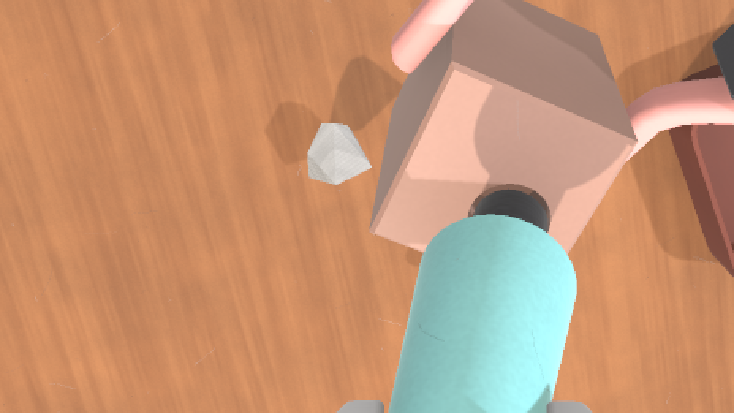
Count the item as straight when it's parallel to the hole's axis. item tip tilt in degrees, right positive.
9
